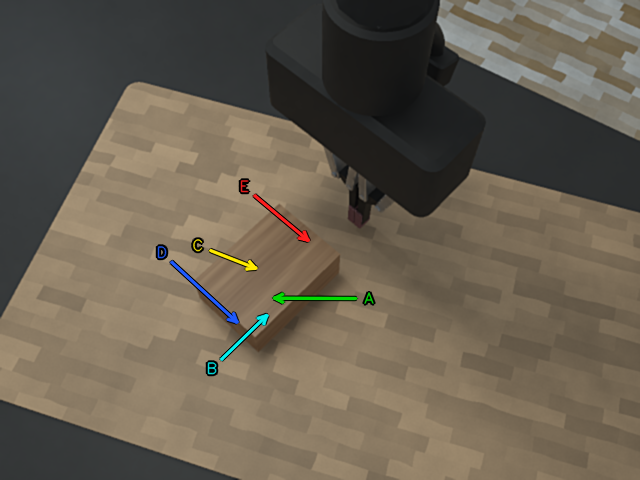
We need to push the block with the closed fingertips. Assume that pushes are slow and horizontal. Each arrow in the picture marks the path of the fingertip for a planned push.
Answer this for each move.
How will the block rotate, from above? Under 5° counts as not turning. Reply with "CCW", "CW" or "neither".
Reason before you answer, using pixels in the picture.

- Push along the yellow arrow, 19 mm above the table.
Center of mass: (268, 276)
Path: (210, 250) to (255, 268)
Looking along the push, its line passes 1 mm left of the center of mass.
That leaves almost no lever to turn it.
Answer: neither
